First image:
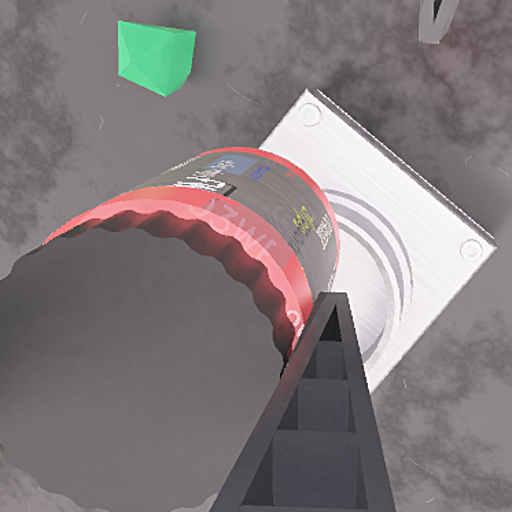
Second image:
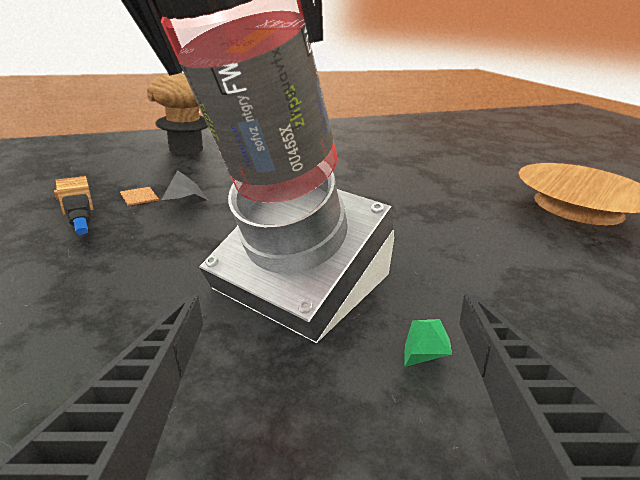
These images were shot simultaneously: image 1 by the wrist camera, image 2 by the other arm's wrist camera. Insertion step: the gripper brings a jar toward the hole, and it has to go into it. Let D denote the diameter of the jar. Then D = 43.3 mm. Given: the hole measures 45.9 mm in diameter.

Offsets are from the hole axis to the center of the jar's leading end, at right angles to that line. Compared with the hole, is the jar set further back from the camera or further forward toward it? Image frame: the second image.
Further forward
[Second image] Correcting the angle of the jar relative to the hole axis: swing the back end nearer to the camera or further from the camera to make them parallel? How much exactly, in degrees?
Nearer, 5 degrees
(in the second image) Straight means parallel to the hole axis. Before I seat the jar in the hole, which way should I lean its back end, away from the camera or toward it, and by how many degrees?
Toward the camera, by 5 degrees.
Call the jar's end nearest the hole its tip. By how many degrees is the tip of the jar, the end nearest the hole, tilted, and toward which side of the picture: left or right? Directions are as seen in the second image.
2° to the right
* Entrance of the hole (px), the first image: (299, 307)
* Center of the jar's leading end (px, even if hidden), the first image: (245, 241)
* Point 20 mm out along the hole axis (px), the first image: (284, 325)
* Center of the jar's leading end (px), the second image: (286, 171)
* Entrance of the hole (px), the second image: (280, 187)
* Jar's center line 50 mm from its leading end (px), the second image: (245, 50)
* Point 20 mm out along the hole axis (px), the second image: (270, 154)
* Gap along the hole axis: 24.9 mm
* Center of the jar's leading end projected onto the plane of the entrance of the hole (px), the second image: (299, 213)
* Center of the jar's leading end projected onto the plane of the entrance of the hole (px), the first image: (268, 227)
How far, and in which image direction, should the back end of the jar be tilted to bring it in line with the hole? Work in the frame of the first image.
2° to the left
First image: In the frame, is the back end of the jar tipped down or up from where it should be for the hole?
down
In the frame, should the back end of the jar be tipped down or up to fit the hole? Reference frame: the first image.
up
